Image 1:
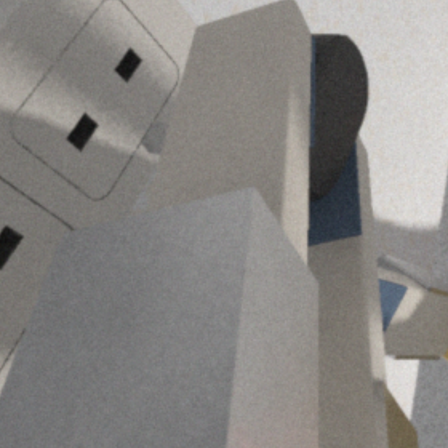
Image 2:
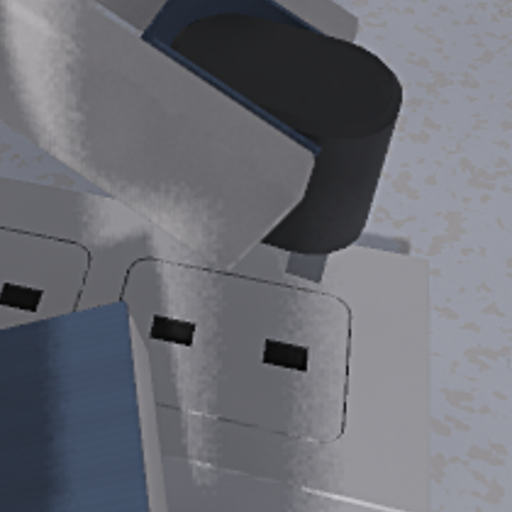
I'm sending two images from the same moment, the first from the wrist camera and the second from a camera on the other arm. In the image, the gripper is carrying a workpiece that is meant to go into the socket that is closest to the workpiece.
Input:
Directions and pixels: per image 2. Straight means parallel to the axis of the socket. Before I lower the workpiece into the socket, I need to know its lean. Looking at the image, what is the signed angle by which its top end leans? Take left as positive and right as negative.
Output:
-2.5°
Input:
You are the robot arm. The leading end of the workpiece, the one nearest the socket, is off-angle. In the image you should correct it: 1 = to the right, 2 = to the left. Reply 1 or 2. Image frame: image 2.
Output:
1
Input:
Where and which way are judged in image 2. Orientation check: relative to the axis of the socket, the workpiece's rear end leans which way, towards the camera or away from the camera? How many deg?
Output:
towards, 2.3°
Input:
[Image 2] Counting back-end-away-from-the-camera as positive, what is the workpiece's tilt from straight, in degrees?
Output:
-2.3 degrees
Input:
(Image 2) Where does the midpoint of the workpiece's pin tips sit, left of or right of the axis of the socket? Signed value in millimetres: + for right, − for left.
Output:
1
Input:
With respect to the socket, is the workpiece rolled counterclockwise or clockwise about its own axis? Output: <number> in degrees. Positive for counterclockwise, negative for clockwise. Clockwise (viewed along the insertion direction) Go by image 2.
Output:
-7.3
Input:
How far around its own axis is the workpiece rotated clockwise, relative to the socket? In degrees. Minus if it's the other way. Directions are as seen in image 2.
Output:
7.3
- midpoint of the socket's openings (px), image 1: (106, 97)
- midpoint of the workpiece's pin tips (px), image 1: (175, 102)
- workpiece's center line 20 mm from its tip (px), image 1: (242, 107)
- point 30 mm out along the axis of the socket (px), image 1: (188, 105)
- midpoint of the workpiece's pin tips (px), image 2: (244, 252)
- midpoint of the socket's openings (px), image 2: (228, 342)
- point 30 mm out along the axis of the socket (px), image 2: (244, 232)
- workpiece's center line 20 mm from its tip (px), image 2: (261, 174)
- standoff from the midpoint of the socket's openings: 25 mm
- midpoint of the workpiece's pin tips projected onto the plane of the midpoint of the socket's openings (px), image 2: (231, 343)
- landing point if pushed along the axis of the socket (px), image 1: (108, 95)
